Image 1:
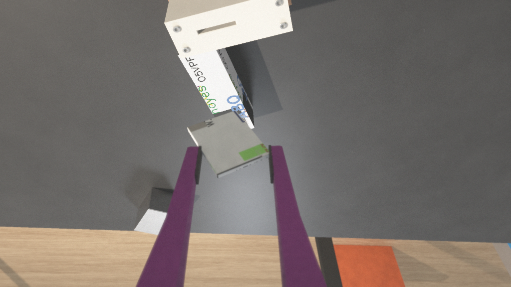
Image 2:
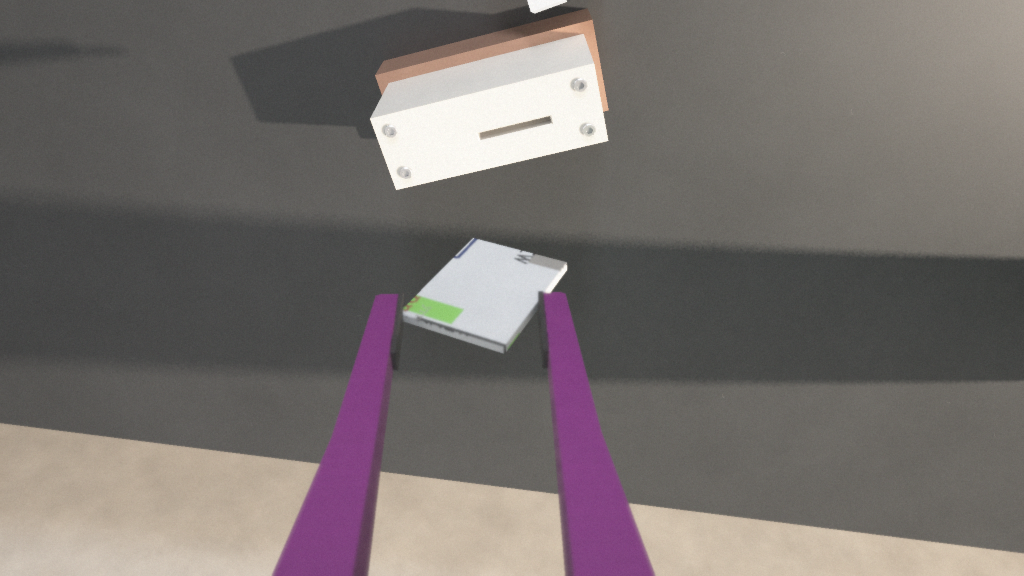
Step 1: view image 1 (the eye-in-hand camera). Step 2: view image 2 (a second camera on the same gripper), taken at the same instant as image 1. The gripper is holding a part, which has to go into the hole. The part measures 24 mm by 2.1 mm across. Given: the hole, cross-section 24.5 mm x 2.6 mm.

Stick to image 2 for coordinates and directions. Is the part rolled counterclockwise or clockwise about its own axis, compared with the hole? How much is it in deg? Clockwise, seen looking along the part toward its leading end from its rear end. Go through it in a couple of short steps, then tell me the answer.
Across its leading end, its midline runs from [473, 241] to [567, 265]
Matched to the hole, that would run from [475, 252] to [566, 254]
So it's rolled about 14° clockwise
=> clockwise, 14°
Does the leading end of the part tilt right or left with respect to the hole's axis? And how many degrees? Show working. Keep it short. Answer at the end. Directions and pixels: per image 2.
Leading end at [519, 253]
30 mm back along its center line: [455, 327]
If it were straight, that would be at [520, 329]
The difference has a component of 65.6 px left
At about 5.04 px/mm, that's 65.6 / 5.04 = 13.0 mm
Its rear end leans asin(13.0 / 30) = 26° that way, so its leading end points right
=> right, 26°
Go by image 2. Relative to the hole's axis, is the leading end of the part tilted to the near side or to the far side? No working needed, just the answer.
near side
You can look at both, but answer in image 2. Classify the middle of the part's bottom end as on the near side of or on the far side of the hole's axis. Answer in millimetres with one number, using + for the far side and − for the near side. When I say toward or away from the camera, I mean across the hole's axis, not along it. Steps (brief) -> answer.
Image 2: leading end at [519, 253], hole at [514, 128]
Image 1: leading end at [212, 120], hole at [216, 27]
Let g be the gap along the axis, d the offset away from image 2's camera, and s the offset to the right in image 2
s ≈ 1.1 mm
In image 2 it looks 28.2 mm out along the axis: 0.34 g + 0.94 d - 0.01 s = 28.2
In image 1 it looks 40.1 mm out along the axis: 0.49 g - 0.86 d + 0.09 s = 40.1
Solving: g = 82.2 mm, d = 0.3 mm
=> 0.3
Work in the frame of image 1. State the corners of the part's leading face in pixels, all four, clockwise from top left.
[187, 126], [235, 110], [235, 113], [187, 130]
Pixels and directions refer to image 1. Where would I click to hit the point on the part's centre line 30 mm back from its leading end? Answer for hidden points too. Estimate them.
[242, 162]
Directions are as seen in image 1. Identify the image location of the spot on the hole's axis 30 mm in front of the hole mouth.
[216, 55]
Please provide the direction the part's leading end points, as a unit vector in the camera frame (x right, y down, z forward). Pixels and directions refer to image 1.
[-0.49, -0.61, 0.62]
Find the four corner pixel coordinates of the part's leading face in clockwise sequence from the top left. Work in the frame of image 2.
[473, 237], [567, 261], [567, 269], [473, 245]
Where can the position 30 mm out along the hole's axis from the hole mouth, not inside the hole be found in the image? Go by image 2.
[514, 164]
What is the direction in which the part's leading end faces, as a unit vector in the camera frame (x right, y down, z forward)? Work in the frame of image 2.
[0.44, -0.53, 0.73]
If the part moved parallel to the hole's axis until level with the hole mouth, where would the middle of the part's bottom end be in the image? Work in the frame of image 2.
[518, 130]
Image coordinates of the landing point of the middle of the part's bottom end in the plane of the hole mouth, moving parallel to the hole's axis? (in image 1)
[214, 27]
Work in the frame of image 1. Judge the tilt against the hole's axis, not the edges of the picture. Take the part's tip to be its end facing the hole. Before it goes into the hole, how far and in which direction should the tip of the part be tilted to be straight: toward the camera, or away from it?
6° toward the camera
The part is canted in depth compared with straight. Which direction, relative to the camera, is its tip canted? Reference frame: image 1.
Away from the camera
